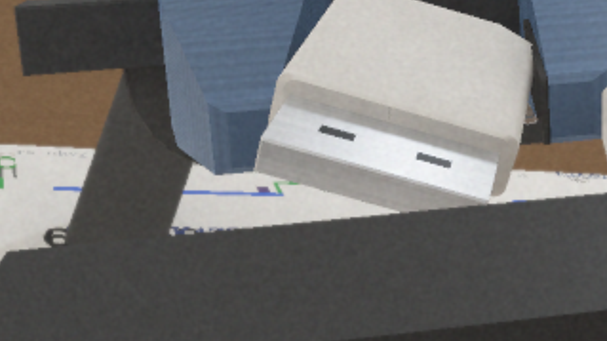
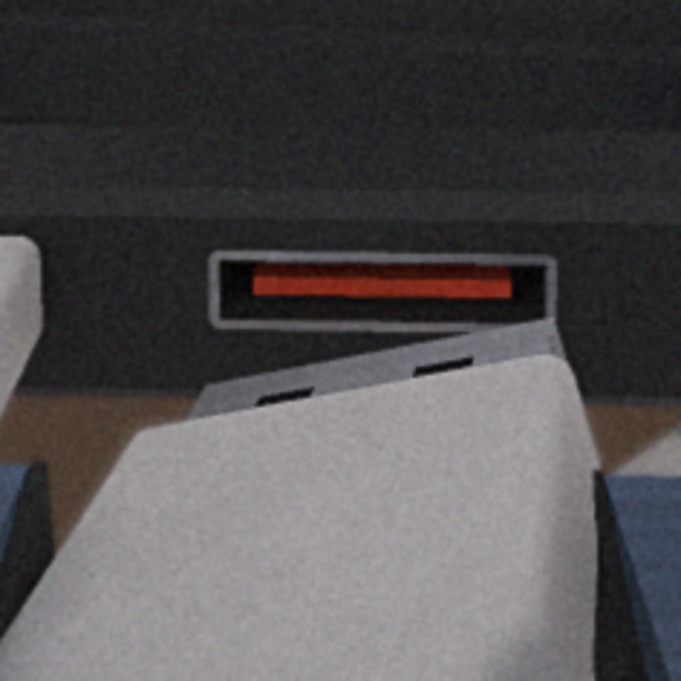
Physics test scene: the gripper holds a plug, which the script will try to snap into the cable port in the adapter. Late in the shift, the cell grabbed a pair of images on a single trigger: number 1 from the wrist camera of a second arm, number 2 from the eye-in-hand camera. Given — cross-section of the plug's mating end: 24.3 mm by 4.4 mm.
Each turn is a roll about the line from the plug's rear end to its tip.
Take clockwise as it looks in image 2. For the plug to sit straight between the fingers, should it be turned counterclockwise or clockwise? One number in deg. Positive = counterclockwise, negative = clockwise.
-18

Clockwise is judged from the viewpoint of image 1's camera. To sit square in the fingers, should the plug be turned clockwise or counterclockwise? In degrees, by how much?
18° counterclockwise

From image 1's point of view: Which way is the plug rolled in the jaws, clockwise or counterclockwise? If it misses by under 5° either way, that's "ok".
Clockwise

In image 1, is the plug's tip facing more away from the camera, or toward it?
Toward
